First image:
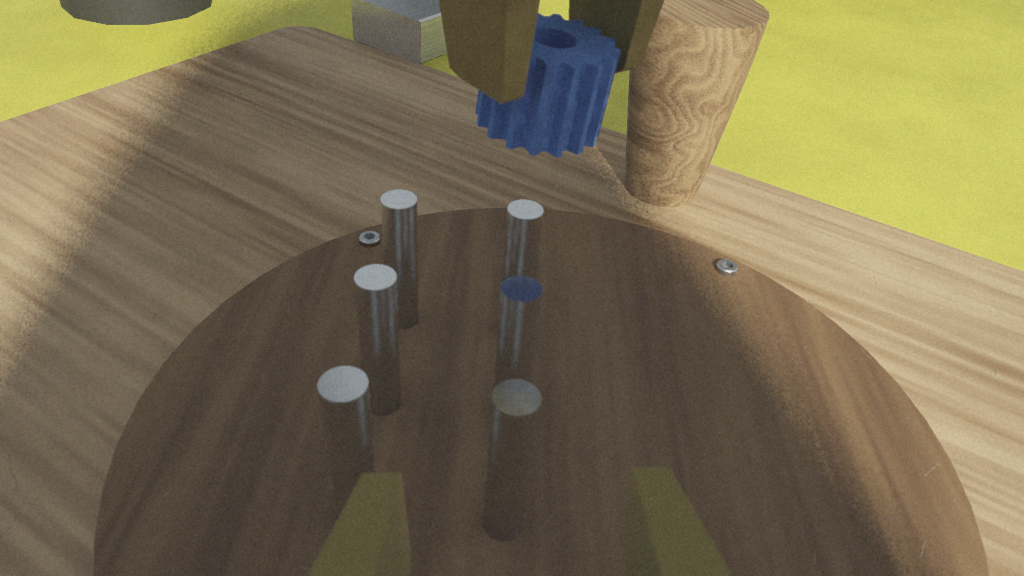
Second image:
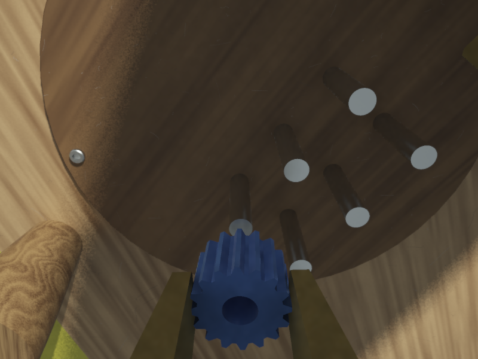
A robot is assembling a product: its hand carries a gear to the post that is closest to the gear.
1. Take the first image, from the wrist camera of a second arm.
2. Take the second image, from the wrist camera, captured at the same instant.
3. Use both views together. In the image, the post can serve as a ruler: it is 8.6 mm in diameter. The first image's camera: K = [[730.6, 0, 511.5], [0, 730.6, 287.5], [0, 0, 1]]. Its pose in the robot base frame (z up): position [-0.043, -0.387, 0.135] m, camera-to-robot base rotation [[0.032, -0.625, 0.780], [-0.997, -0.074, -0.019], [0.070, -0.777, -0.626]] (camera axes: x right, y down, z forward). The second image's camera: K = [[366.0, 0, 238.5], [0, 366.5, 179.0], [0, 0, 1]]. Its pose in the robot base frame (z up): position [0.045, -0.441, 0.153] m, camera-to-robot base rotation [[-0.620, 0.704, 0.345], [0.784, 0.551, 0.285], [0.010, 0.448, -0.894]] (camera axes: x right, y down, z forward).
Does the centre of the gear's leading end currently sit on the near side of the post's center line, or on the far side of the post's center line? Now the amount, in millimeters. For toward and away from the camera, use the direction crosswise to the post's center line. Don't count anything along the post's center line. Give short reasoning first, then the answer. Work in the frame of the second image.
The second image: leading end at x=241, y=266, post at x=240, y=228
The first image: leading end at x=537, y=123, post at x=525, y=209
Let g be the gap along the axis, d the offset away from the second image's camera, and s the offset to the right in the second image
s ≈ 0.0 mm
In the second image it looks 11.7 mm out along the axis: 0.56 g + 0.83 d = 11.7
In the first image it looks 18.6 mm out along the axis: 0.84 g + 0.4 d - 0.36 s = 18.6
Solving: g = 22.7 mm, d = -1.2 mm
Final answer: near side, 1.2 mm
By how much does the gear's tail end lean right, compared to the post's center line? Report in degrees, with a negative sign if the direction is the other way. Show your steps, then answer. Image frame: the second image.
Leading end at x=241, y=266
10 mm back along its center line: x=241, y=287
If it were straight, that would be at x=242, y=290
The difference has a component of 1.5 px left
At about 3.5 px/mm, that's 1.5 / 3.5 = 0.4 mm
Its tail end leans asin(0.4 / 10) = 2° that way, so its leading end points right
Final answer: -2
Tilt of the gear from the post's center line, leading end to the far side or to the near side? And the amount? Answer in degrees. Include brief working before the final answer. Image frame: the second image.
If it were straight, the gear would be seen about 40° from end-on
It's seen about 35° from end-on
Its tail end leans 40 - 35 = 5° to the near side, so its leading end points to the far side
Final answer: far side, 5 degrees
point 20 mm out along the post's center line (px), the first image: x=532, y=132
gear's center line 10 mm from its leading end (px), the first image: x=545, y=81
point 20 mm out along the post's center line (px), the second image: x=241, y=264
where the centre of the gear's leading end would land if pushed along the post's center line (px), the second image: x=240, y=226
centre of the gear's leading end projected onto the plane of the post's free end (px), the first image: x=528, y=211
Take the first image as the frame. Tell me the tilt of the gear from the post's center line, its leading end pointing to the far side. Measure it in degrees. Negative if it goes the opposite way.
2
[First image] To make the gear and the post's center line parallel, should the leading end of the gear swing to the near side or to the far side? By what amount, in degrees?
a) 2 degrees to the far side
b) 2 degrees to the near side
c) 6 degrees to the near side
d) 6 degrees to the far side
b
